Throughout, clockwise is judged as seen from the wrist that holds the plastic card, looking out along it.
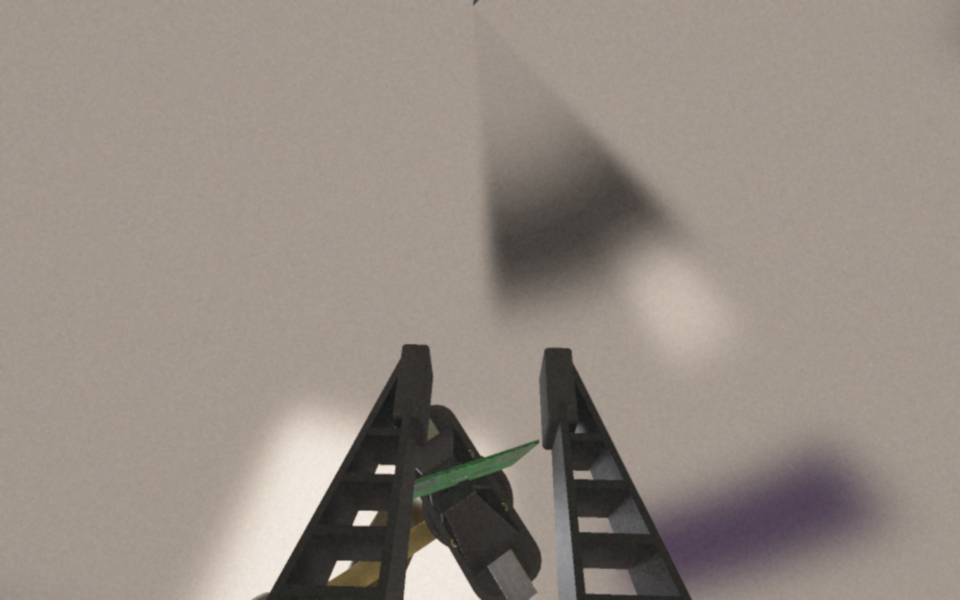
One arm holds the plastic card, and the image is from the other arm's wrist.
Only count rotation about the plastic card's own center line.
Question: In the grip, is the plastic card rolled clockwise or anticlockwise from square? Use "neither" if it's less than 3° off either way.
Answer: anticlockwise
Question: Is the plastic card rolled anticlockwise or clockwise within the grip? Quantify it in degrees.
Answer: anticlockwise, 15.6°
